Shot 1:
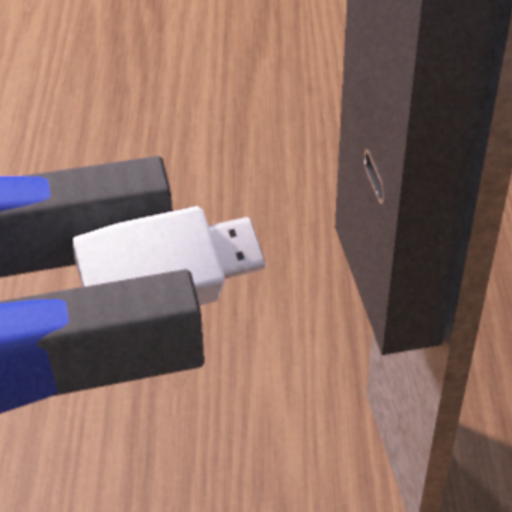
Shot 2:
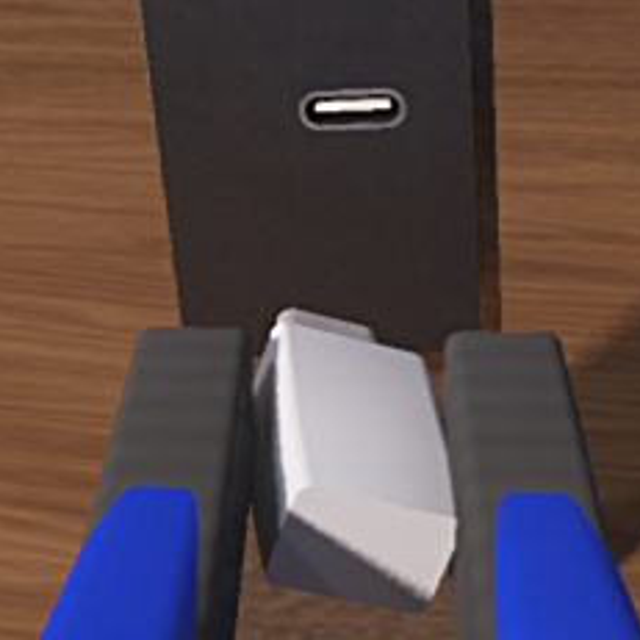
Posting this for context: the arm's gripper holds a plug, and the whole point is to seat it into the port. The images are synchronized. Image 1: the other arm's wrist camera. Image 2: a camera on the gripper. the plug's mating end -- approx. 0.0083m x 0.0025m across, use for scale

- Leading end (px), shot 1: x=256, y=243
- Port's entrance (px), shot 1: x=373, y=176
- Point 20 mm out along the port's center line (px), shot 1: x=230, y=195
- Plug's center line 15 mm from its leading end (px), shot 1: x=155, y=266
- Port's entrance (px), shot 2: x=352, y=109
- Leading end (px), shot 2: x=325, y=329
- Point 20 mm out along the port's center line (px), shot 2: x=342, y=226
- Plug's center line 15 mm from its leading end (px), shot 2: x=345, y=448
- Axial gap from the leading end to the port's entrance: 16 mm
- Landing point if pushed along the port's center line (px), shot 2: x=335, y=225
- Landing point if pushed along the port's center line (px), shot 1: x=364, y=227
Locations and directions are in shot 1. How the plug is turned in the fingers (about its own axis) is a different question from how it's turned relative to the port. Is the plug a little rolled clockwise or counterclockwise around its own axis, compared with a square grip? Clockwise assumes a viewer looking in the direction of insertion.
Clockwise
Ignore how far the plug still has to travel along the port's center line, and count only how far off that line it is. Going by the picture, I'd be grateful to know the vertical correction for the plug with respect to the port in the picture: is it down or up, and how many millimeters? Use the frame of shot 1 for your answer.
Up, 7 mm
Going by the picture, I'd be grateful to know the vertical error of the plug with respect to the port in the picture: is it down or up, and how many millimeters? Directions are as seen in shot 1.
Down, 7 mm
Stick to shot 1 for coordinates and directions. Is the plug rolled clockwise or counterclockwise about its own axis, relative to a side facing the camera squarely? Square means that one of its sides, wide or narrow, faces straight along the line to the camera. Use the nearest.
Counterclockwise
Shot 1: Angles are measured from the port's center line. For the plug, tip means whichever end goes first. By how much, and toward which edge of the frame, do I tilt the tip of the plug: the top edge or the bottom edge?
4° toward the bottom edge
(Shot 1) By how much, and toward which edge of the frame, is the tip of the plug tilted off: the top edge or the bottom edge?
4° toward the top edge
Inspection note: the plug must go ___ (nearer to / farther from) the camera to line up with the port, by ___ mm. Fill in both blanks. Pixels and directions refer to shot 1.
Nearer to, 10 mm
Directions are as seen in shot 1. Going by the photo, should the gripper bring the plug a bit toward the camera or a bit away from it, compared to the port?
A bit toward the camera, 10 mm.
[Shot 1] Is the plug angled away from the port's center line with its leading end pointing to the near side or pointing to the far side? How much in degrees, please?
Far side, 8 deg
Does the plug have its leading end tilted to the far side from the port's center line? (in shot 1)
Yes
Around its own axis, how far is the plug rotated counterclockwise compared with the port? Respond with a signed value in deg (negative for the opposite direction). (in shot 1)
-23
